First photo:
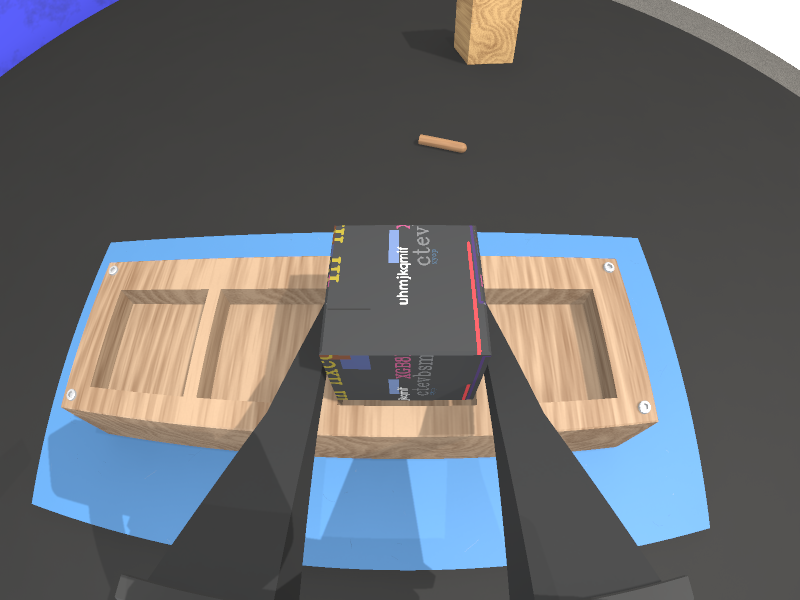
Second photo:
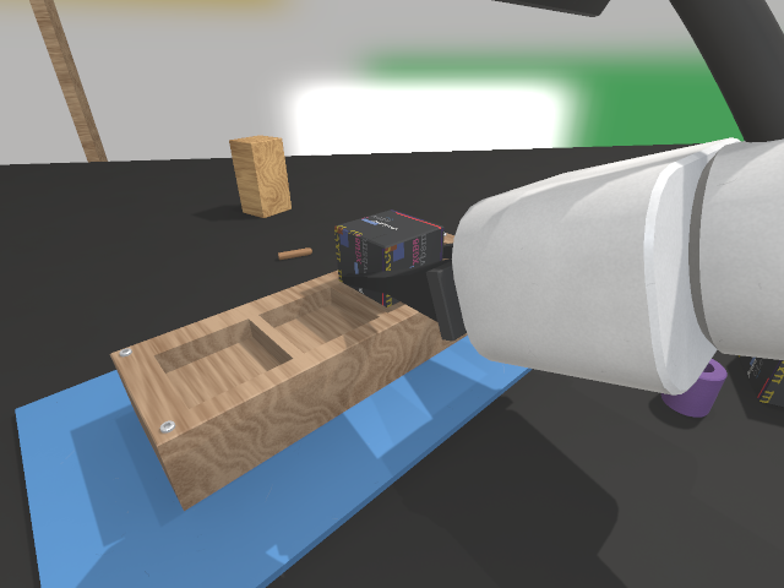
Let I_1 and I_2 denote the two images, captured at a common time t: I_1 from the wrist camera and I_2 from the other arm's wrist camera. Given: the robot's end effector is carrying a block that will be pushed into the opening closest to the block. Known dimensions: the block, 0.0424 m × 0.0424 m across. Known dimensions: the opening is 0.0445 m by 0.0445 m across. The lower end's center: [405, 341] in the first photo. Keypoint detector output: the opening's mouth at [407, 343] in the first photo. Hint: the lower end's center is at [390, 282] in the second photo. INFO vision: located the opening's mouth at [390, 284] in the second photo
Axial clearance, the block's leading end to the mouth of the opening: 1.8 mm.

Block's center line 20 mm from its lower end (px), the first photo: [405, 310]
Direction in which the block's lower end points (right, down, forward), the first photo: [0.01, 0.54, 0.84]
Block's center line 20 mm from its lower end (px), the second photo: [389, 250]
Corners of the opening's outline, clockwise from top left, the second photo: [337, 284], [393, 262], [444, 285], [387, 313]
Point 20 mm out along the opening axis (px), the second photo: [390, 253]
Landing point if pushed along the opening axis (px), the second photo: [390, 285]
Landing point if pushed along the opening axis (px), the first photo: [405, 343]
